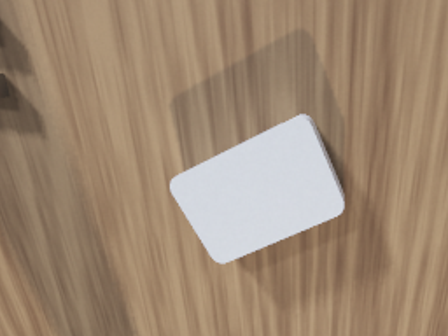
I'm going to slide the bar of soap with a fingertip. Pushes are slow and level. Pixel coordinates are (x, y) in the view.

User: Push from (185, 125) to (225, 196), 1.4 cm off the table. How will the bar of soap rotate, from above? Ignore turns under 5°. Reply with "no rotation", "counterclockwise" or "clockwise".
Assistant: counterclockwise
